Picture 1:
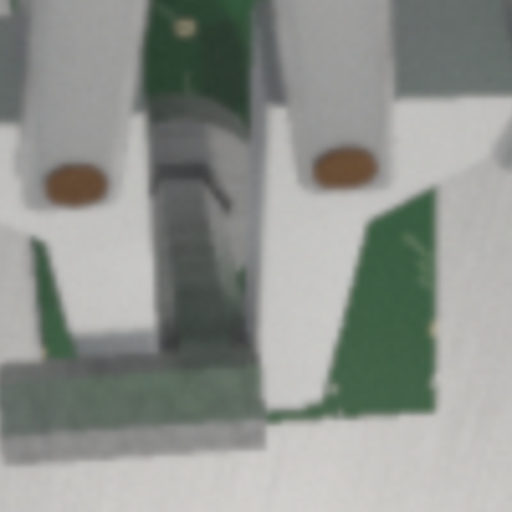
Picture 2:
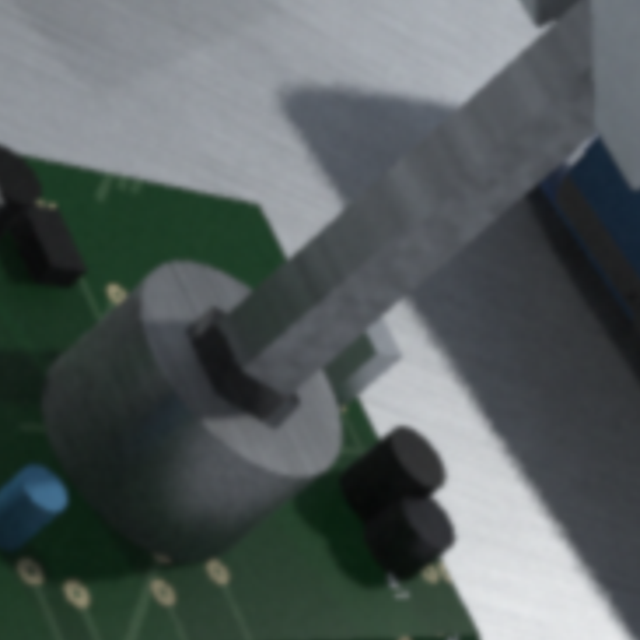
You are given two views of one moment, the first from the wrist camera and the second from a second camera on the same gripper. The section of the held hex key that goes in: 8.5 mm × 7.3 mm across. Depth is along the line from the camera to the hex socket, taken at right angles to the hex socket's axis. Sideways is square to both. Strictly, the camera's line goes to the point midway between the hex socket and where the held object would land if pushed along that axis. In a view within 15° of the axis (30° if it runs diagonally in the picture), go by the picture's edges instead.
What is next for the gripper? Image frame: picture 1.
It's lined up and straight, so slide it straight in.
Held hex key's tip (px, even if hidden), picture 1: (182, 210)
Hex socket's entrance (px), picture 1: (181, 206)
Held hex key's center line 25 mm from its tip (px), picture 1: (195, 296)
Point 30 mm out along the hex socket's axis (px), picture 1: (198, 309)
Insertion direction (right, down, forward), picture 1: [-0.05, -0.47, 0.88]
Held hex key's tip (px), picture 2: (258, 353)
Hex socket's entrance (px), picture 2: (244, 367)
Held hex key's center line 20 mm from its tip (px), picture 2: (450, 185)
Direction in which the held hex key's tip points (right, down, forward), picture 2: [-0.72, 0.59, 0.36]
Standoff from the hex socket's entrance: 0.0016 m
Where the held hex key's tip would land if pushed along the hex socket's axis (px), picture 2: (244, 366)
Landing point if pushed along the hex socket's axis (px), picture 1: (182, 206)
